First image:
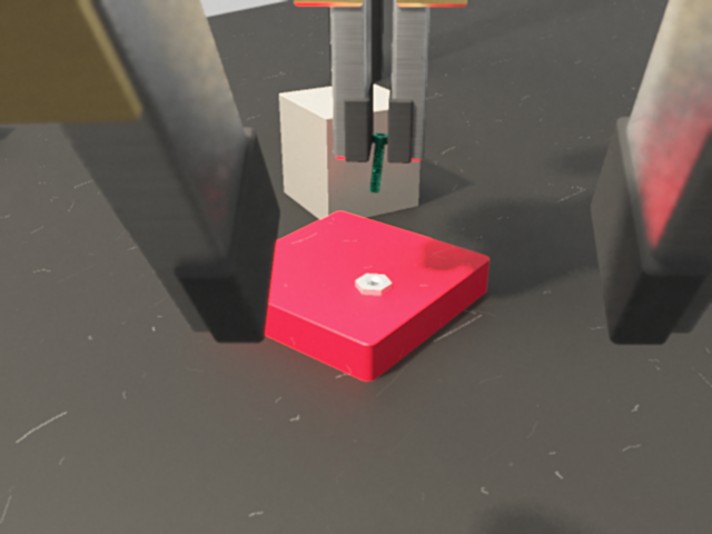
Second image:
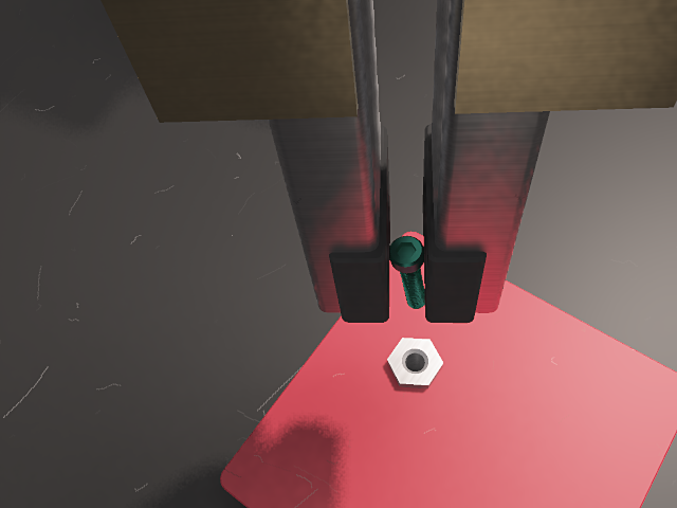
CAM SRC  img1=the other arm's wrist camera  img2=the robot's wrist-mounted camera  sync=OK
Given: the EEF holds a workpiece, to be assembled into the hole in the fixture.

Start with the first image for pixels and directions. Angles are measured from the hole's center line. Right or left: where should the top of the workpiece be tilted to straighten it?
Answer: left

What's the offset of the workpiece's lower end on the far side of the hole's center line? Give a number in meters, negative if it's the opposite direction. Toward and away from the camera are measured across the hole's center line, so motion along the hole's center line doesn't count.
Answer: 0.0011

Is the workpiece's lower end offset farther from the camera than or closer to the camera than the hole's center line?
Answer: Farther

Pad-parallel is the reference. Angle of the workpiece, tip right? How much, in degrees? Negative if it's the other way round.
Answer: -5.4
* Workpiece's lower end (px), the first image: (374, 191)
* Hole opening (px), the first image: (373, 281)
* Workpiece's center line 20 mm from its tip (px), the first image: (380, 138)
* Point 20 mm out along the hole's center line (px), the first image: (374, 234)
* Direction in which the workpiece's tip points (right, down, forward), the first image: [-0.09, 0.89, 0.44]
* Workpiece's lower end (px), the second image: (416, 300)
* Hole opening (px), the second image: (415, 361)
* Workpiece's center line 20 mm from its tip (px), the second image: (406, 253)
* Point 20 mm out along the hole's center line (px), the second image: (415, 329)
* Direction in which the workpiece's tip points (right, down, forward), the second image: [0.19, 0.47, 0.86]
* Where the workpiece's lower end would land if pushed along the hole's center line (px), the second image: (415, 365)
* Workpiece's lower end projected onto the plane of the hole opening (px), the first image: (373, 280)
